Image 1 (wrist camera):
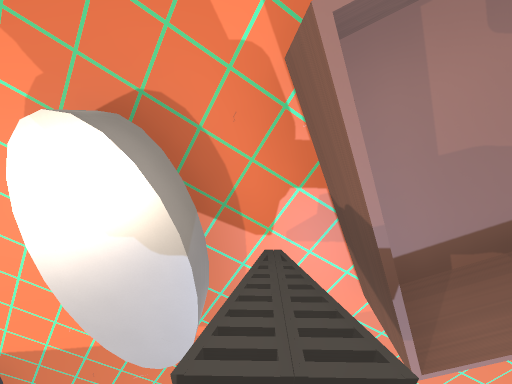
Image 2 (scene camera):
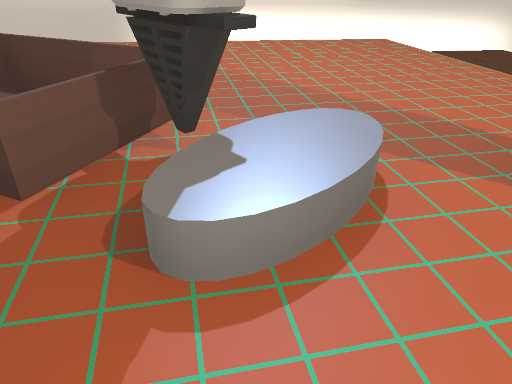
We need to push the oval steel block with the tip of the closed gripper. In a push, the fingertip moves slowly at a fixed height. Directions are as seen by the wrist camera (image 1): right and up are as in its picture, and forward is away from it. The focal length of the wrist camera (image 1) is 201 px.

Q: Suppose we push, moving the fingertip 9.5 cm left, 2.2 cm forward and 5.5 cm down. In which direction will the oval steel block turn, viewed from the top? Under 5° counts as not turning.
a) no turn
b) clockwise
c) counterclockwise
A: b
